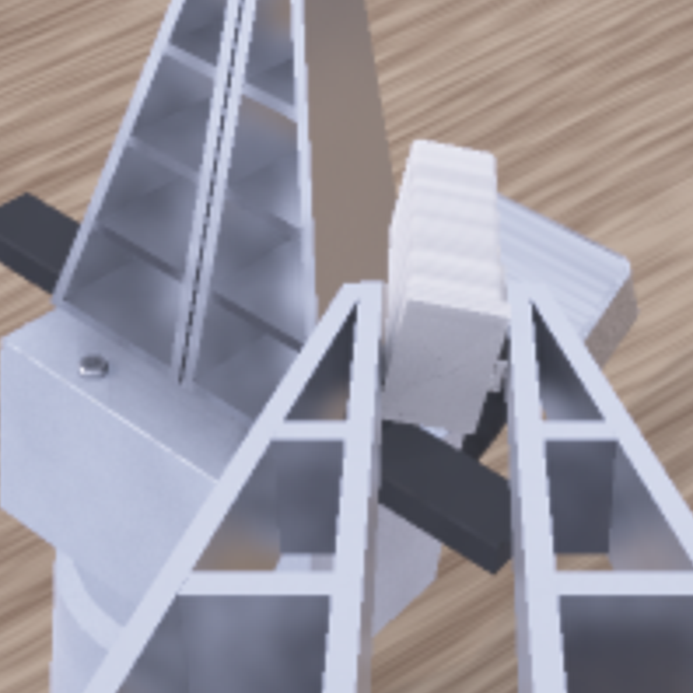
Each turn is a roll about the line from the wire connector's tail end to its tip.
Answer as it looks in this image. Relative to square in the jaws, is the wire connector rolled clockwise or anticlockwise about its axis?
clockwise
